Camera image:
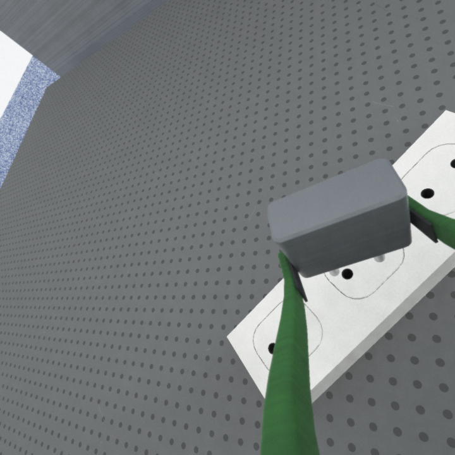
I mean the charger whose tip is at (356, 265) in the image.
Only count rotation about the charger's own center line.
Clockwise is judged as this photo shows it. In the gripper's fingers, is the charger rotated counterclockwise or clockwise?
clockwise
